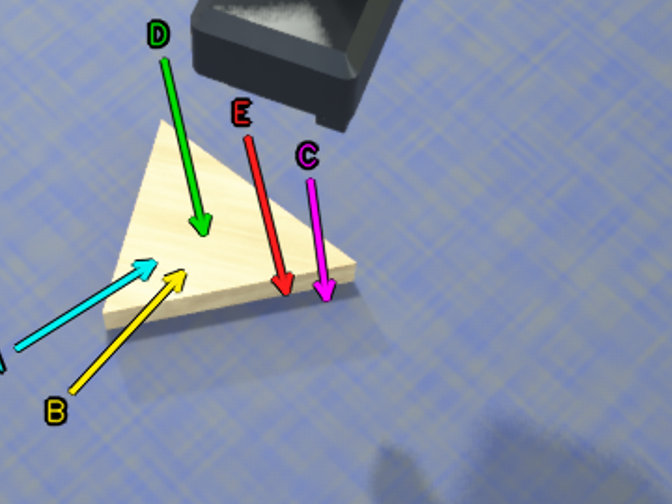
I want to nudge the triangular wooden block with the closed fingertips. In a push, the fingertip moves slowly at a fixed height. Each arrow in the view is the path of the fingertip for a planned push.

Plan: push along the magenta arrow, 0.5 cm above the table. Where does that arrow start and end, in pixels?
From (310, 181) to (326, 298)

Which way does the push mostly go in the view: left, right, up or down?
down

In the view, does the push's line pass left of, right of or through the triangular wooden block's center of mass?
Right of it

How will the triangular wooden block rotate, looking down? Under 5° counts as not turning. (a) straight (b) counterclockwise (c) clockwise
c
